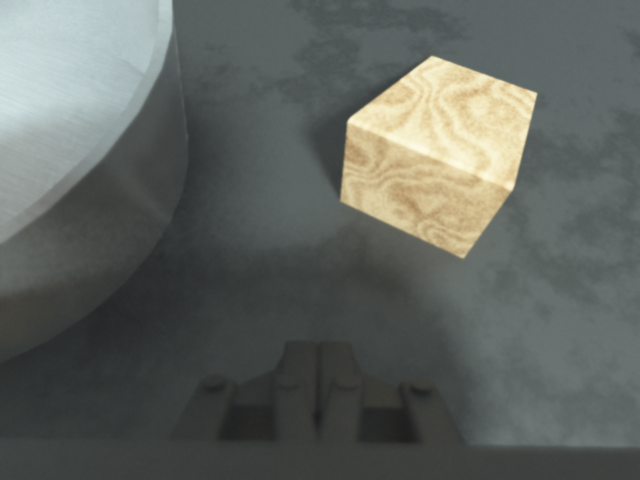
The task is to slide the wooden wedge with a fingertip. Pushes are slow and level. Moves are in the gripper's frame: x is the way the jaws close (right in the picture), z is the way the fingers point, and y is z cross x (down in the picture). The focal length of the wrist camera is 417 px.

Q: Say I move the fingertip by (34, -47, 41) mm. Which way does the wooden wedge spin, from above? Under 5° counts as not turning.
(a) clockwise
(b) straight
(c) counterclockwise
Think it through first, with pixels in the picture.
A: The push goes from (317, 371) to (423, 176).
In the picture, it goes mostly up.
The center of mass is at (442, 143).
The push's line passes through the center of mass.
Pushing up, through the center of mass, slides it with almost no turn.
Answer: b
